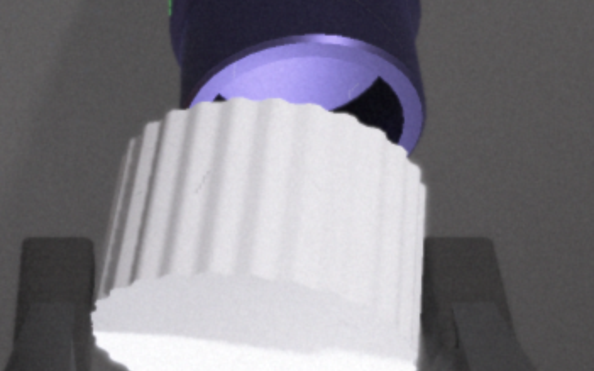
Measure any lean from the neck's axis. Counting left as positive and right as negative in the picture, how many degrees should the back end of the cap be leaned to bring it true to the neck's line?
-9°
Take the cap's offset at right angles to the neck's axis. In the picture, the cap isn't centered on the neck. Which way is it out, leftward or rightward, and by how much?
Leftward, 5 mm
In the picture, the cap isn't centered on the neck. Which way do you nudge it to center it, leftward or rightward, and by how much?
Rightward, 5 mm
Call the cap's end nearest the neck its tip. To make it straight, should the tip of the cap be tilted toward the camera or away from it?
The tip should be tilted 6° away from the camera.
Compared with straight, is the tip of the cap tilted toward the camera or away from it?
The tip is tilted 6° toward the camera.
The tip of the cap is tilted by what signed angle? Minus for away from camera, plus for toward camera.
+6°
